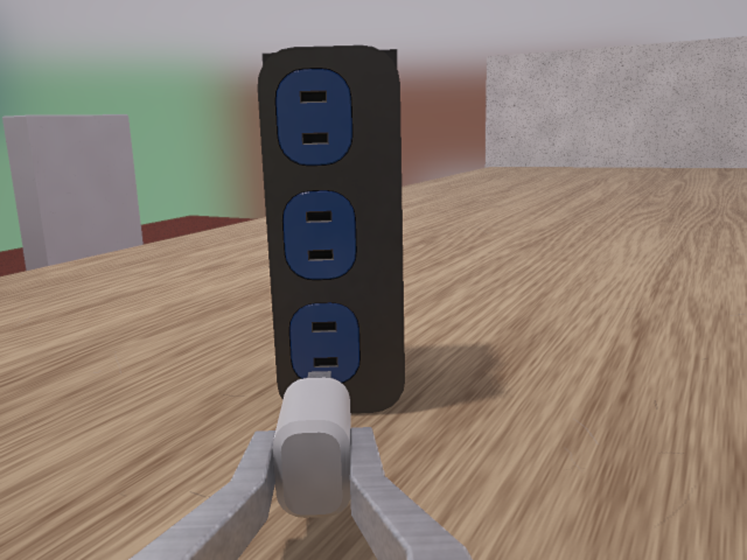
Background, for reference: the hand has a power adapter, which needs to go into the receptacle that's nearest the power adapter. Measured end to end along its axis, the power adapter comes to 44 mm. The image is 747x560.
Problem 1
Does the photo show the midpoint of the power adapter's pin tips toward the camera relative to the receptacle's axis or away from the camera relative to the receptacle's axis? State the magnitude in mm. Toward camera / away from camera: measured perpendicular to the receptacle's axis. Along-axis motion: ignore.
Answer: away, 2 mm
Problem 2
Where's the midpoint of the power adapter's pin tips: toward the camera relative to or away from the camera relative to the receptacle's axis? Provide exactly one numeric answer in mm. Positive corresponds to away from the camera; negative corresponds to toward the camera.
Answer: 2
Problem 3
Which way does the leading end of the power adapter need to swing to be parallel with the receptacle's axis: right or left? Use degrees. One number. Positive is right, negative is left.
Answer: 0
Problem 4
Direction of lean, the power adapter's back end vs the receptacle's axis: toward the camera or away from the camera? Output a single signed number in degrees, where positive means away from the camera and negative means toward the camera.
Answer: 0
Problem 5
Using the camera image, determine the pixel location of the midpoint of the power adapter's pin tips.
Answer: (320, 394)
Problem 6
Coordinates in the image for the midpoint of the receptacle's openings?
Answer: (324, 344)
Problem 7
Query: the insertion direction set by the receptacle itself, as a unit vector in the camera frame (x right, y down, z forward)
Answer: [-0.02, -0.24, 0.97]
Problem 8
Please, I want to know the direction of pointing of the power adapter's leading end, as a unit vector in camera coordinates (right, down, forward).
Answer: [-0.02, -0.24, 0.97]
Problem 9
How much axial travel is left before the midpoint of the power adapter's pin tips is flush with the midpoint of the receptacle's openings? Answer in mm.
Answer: 36 mm
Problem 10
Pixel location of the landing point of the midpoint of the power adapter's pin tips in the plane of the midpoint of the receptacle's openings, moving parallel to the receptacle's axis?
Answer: (325, 351)
